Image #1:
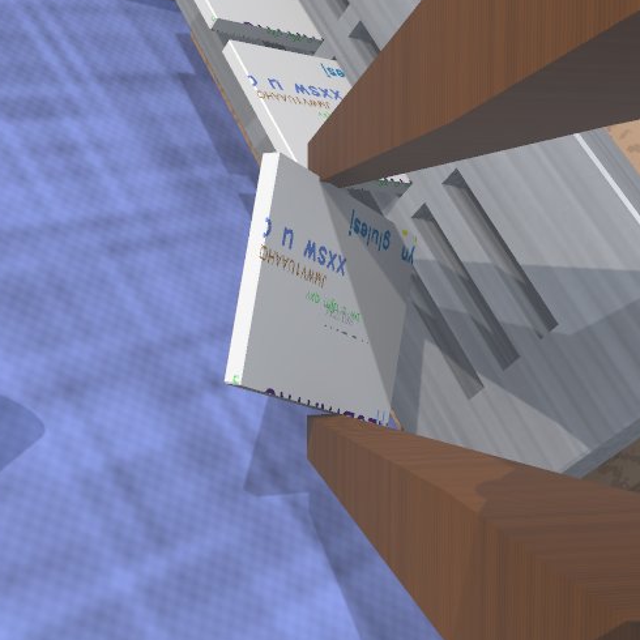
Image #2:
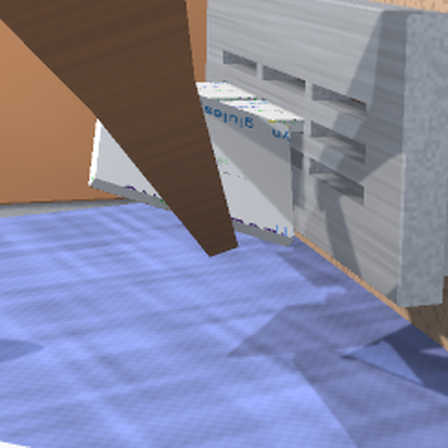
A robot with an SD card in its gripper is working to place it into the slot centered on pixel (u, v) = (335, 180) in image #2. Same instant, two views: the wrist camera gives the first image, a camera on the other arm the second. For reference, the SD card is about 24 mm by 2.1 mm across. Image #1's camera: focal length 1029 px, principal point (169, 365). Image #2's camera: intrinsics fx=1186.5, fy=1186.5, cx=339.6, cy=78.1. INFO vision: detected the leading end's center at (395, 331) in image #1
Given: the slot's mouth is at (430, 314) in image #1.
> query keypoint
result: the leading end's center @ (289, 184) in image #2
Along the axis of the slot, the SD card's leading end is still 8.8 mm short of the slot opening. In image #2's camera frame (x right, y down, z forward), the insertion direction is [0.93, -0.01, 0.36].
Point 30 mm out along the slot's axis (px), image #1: (253, 313)
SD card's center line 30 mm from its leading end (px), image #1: (261, 271)
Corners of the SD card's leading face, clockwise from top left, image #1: (402, 237), (417, 237), (388, 427), (372, 425)
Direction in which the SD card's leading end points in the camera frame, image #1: [0.62, 0.18, 0.76]
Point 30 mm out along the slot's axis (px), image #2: (153, 189)
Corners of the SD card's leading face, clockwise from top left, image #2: (290, 126), (295, 239), (288, 247), (284, 134)
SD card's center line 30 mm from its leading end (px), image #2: (110, 126)
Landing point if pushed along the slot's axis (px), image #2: (341, 181)
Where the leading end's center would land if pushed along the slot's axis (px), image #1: (442, 331)
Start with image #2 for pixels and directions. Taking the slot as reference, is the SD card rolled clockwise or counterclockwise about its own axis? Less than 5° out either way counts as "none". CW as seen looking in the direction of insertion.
Clockwise
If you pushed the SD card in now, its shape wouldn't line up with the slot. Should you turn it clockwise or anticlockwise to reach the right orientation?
Turn it anticlockwise.
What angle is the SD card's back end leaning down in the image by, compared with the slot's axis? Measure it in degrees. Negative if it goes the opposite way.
-19
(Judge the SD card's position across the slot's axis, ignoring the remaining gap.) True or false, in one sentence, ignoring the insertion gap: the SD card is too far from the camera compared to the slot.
False, it is not too far from the camera.
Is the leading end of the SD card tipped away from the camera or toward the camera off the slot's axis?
Away
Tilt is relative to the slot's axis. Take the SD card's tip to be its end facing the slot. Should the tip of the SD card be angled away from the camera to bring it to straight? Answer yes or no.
no
